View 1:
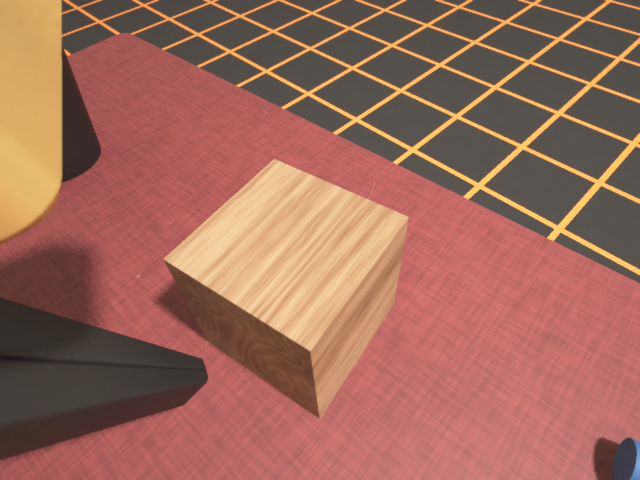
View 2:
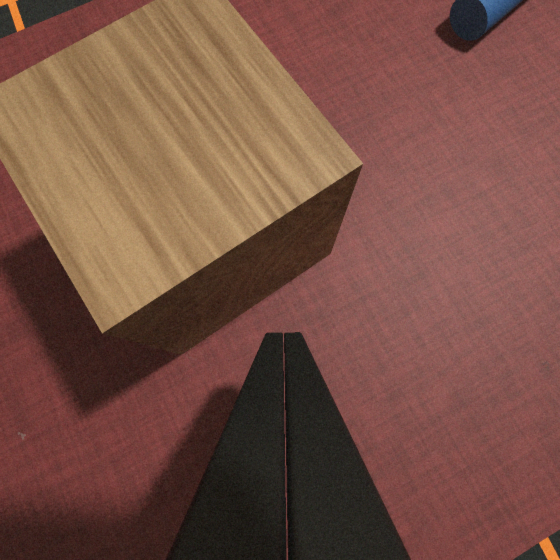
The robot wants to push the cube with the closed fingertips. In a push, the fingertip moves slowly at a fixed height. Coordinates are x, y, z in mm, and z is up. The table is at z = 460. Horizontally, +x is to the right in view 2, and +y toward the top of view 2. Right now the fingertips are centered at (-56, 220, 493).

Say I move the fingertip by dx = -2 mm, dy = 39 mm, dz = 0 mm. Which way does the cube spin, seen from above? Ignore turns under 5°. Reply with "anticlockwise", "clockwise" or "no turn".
anticlockwise

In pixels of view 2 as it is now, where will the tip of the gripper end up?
(277, 205)

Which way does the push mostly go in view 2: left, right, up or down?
up

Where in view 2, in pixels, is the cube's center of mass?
(191, 195)

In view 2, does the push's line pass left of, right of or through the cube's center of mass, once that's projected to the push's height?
Right of it
